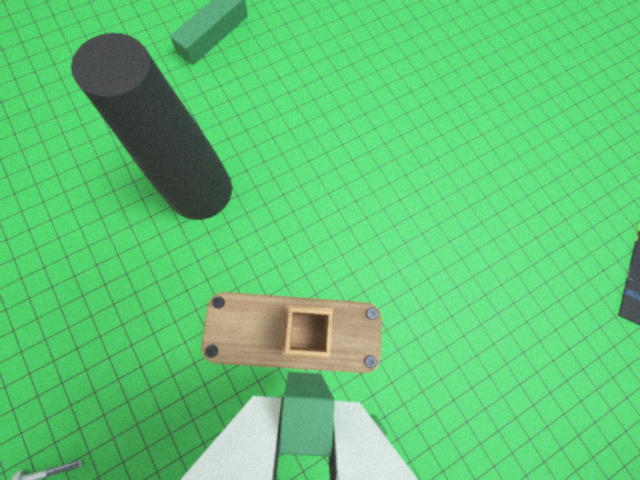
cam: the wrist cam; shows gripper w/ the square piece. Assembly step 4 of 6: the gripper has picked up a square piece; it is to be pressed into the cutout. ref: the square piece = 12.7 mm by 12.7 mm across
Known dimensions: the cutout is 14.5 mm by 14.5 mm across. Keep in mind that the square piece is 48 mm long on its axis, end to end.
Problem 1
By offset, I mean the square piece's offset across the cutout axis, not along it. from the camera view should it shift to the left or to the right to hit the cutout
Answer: to the right
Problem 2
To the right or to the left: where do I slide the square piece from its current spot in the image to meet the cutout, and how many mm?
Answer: To the right, 2.1 mm
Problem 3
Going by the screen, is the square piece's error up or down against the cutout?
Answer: The error is down on the screen.
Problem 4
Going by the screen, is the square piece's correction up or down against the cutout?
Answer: The correction is up on the screen.
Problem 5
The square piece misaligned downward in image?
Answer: Yes
